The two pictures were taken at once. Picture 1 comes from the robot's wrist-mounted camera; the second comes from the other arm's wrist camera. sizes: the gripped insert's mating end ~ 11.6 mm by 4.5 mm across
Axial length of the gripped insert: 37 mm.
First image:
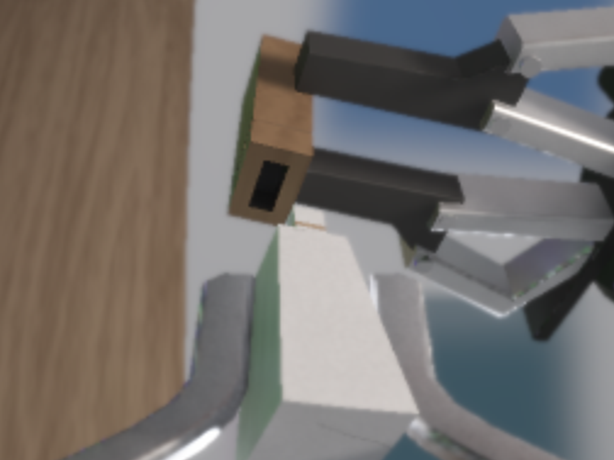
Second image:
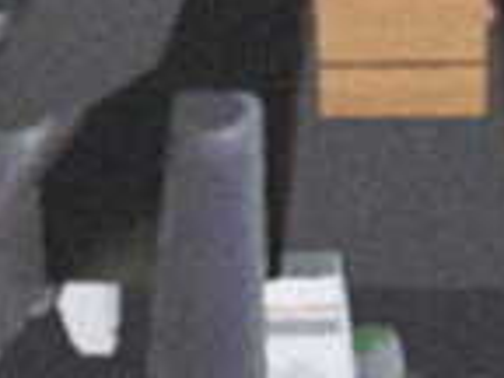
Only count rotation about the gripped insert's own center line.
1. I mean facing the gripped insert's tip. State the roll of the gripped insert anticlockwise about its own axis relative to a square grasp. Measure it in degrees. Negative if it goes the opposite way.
20
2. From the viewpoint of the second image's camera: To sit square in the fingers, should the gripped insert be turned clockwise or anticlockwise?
clockwise
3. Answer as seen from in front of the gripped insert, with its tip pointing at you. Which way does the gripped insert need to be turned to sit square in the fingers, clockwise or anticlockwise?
clockwise
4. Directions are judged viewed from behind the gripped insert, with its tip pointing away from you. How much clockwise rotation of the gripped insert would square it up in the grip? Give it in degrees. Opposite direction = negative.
-20
